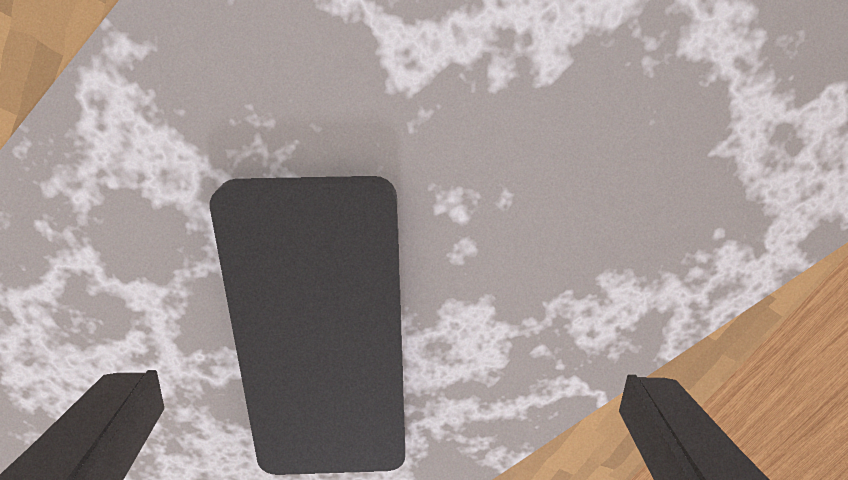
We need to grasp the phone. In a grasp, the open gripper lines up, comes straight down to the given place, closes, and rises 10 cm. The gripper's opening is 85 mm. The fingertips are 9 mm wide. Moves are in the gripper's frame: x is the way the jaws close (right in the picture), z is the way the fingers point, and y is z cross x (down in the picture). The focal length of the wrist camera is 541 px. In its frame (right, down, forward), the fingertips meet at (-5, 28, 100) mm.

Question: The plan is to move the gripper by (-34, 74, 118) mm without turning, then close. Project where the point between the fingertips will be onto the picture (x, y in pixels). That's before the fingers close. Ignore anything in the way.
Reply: (320, 342)

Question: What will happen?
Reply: It's held firmly, and lifts cleanly.
